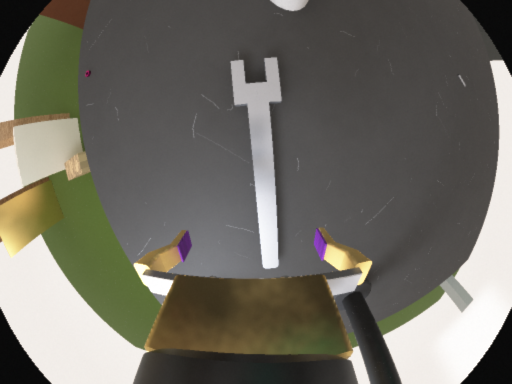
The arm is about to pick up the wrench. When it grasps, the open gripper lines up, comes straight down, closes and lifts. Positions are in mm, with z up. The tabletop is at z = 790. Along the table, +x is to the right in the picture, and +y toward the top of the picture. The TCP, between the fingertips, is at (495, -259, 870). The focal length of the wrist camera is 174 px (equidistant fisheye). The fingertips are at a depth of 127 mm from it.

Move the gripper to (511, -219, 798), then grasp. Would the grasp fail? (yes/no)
no

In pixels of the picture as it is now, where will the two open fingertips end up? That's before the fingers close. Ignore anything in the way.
(223, 167) and (313, 165)
